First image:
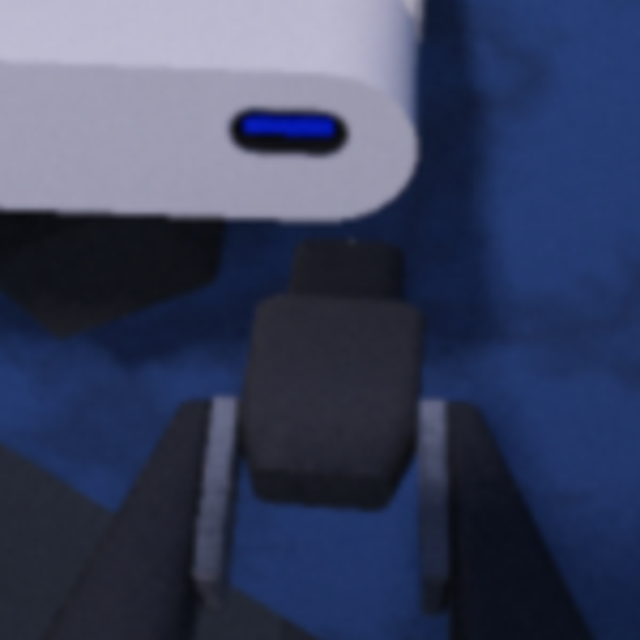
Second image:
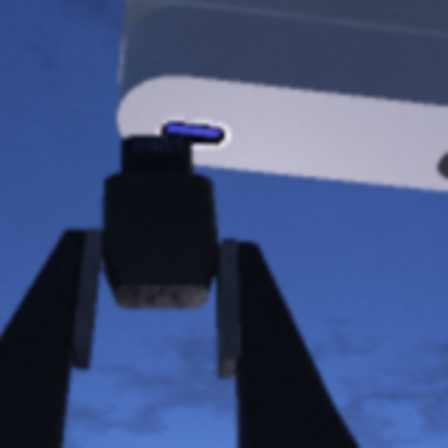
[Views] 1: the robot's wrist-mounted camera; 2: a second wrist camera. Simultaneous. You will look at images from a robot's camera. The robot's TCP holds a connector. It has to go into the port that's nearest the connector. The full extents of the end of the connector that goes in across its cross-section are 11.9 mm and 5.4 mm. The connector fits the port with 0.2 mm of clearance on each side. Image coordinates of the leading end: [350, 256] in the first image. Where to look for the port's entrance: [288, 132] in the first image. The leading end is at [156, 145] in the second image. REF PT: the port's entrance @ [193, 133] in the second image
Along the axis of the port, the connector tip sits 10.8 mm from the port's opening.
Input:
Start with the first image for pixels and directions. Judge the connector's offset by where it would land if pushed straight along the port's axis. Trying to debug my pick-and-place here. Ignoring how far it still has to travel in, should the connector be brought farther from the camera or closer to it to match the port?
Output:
Closer

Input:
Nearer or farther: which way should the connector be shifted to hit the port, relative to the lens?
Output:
Nearer
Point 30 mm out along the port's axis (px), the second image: [191, 270]
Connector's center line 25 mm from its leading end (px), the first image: [325, 451]
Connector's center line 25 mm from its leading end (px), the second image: [160, 272]

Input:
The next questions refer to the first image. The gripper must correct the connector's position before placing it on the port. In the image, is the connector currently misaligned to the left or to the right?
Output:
To the right
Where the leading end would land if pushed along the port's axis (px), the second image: [158, 99]
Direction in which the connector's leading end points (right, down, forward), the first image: [0.10, -0.80, 0.59]

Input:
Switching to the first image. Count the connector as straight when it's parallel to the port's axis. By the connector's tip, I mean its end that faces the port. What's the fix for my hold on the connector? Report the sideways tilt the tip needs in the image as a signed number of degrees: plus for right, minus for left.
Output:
-3.8°

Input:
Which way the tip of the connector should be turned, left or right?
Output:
It should be turned to the left.

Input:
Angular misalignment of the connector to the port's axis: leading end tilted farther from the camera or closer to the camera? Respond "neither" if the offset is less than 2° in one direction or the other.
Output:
neither
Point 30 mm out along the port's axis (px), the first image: [269, 352]

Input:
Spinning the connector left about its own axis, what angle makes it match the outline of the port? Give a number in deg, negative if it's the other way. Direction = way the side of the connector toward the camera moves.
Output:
-2.6
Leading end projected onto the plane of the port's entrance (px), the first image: [352, 184]

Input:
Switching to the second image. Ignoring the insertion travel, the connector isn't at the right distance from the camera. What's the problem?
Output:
It's too close to the camera.

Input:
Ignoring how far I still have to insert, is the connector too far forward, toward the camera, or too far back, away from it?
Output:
It's too far forward.

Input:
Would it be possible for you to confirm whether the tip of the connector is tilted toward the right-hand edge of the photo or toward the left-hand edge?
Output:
It is tilted toward the left-hand edge.

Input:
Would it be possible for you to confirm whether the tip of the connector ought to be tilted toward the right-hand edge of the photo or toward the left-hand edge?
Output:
It ought to be tilted toward the right-hand edge.
